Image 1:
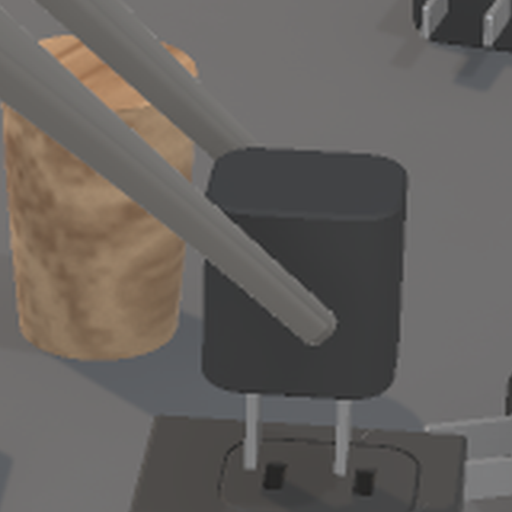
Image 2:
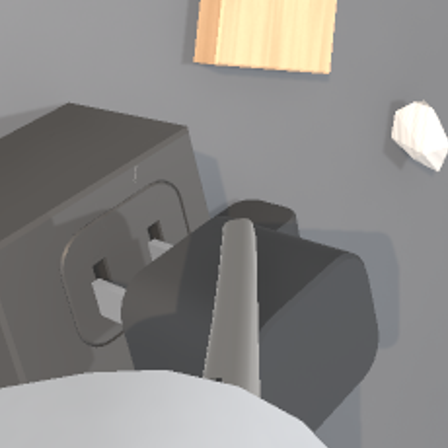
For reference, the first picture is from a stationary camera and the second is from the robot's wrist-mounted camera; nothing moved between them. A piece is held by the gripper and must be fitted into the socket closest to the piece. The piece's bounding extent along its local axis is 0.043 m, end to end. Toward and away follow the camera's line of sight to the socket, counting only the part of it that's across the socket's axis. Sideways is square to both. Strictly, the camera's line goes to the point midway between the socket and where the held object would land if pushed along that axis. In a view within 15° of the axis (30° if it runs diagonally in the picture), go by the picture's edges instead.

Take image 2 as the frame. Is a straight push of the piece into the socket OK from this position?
Not yet. Shift the piece 2.5 mm toward the top of the picture and 2.1 mm further from the camera. Then guide it straight in.
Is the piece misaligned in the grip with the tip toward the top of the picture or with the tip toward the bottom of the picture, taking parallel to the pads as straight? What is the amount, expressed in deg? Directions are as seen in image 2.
0°
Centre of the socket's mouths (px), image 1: [319, 478]
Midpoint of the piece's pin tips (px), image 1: [297, 463]
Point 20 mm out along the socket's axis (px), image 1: [324, 352]
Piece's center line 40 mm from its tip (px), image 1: [306, 202]
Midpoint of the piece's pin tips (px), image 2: [126, 275]
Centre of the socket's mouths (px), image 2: [132, 261]
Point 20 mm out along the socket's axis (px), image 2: [210, 290]
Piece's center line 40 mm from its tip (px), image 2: [304, 345]
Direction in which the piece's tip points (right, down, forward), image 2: [-0.73, -0.04, 0.68]
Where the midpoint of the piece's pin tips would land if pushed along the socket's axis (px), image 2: [118, 271]
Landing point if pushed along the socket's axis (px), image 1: [296, 477]
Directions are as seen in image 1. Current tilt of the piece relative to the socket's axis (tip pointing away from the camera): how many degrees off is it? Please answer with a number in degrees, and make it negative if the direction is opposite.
0
